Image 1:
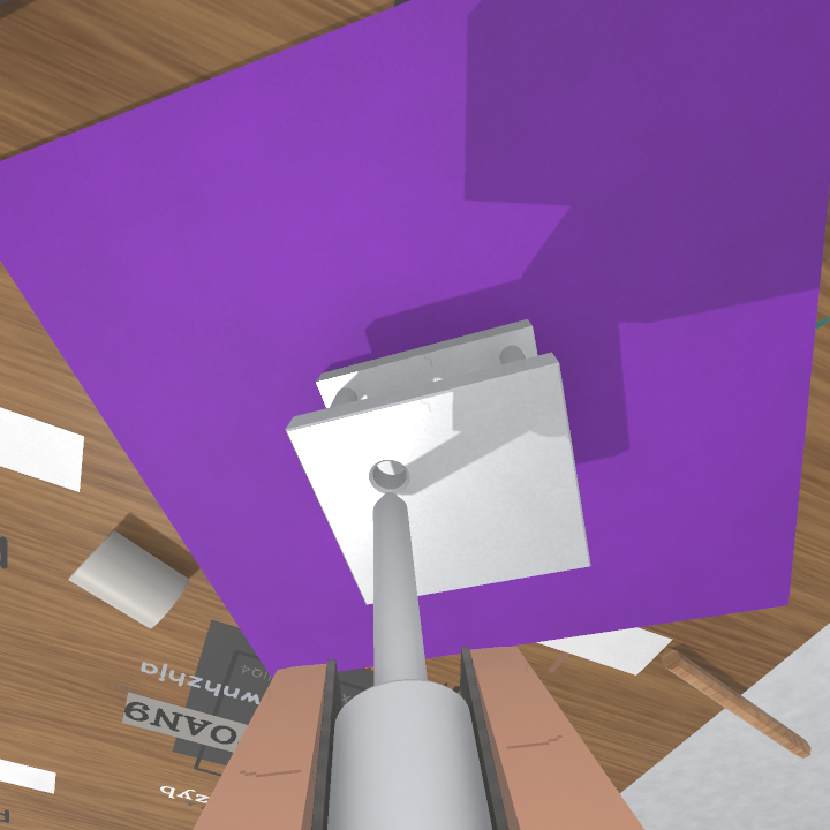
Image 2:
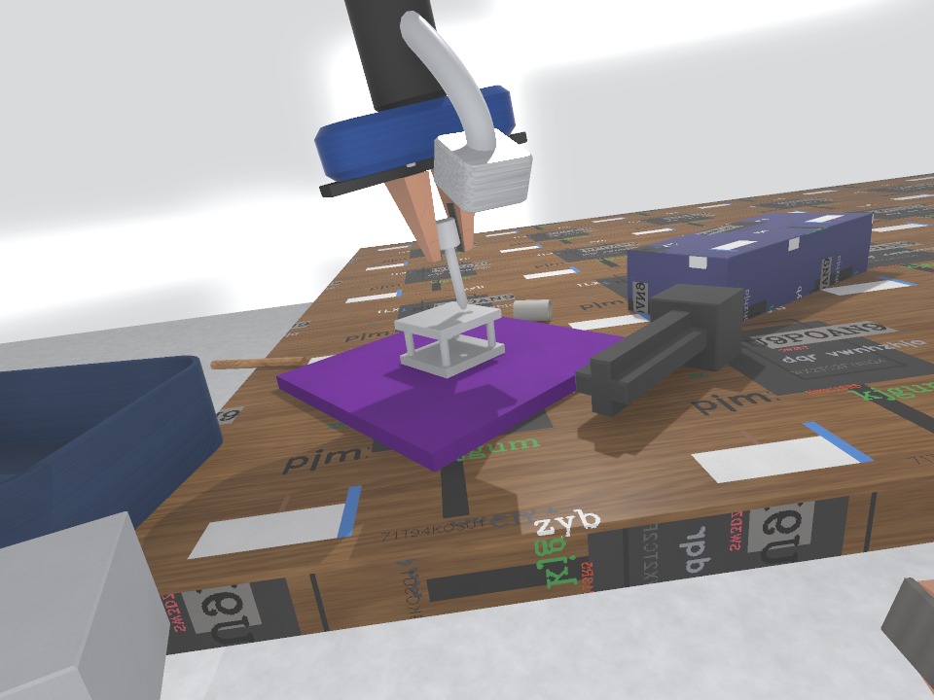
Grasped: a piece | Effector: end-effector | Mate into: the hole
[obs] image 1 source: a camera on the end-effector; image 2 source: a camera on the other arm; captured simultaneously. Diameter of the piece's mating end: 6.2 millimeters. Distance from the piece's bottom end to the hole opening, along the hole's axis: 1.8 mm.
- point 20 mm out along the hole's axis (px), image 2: (463, 281)
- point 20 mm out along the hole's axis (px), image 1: (376, 553)
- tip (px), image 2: (464, 308)
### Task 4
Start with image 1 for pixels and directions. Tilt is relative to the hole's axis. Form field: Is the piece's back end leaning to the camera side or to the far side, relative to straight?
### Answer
The back end leans 2° to the camera side.
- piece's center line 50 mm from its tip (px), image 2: (444, 230)
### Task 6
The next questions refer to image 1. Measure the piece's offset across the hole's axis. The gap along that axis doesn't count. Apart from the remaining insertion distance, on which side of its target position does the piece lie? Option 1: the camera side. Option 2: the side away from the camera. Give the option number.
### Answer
2
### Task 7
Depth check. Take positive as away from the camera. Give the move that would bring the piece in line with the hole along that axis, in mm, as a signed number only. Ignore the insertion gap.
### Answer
-3.3
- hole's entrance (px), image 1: (389, 477)
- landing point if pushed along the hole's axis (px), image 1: (390, 492)
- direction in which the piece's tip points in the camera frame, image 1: [-0.09, -0.43, 0.90]
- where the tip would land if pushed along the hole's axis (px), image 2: (464, 311)
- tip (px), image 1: (389, 497)
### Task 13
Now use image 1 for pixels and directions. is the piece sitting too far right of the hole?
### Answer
yes
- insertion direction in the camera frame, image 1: [0.04, -0.44, 0.90]
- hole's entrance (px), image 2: (467, 312)
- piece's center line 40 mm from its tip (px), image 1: (402, 717)
